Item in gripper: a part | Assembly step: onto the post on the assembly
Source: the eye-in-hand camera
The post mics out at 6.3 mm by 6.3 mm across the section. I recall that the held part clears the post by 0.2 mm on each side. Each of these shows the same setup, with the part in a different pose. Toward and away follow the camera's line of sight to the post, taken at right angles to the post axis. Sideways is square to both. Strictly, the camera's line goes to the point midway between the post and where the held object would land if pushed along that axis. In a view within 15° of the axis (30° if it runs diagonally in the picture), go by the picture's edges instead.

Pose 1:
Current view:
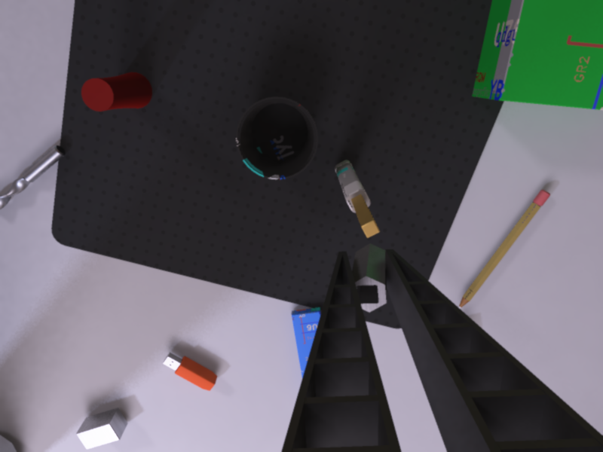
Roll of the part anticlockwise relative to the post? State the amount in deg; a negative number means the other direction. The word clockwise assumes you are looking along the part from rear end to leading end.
-22

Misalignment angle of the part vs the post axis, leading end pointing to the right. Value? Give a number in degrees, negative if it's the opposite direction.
10
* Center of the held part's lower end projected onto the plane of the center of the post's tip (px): [361, 233]
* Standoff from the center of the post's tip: 28.1 mm

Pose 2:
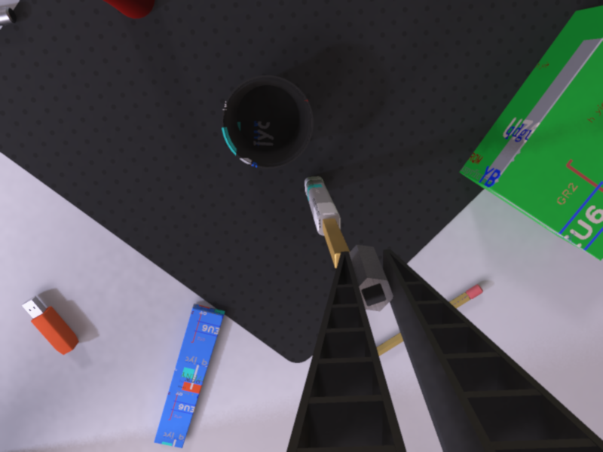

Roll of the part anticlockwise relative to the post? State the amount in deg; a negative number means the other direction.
19

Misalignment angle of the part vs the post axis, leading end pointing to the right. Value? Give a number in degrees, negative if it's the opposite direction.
4
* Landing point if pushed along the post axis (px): [360, 255]
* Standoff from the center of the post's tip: 4.0 mm

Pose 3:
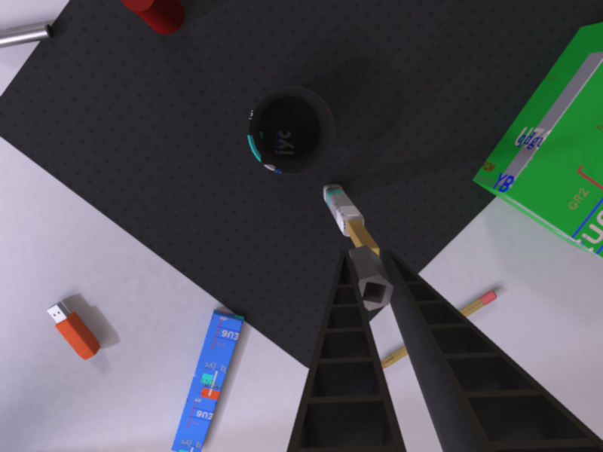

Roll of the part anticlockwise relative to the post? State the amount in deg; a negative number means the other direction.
-15

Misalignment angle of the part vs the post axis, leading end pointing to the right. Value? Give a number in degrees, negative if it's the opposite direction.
3
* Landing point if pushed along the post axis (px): [356, 249]
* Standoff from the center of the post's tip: 12.0 mm

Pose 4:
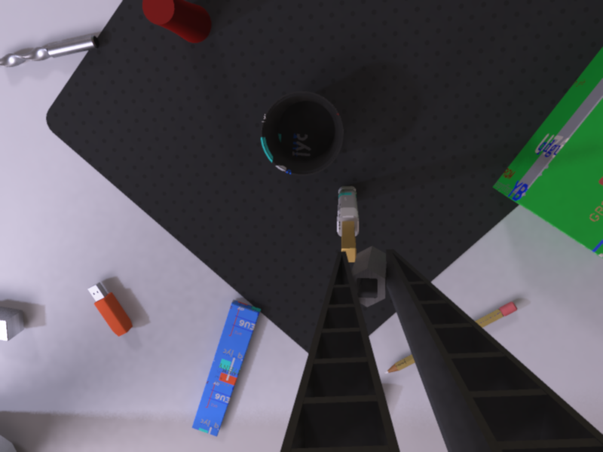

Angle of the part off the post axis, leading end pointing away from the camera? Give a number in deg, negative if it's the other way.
5

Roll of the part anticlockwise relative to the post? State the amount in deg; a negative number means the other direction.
0

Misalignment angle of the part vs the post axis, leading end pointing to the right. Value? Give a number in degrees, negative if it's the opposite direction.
6
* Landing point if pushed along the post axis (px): [369, 245]
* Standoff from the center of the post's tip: 19.7 mm
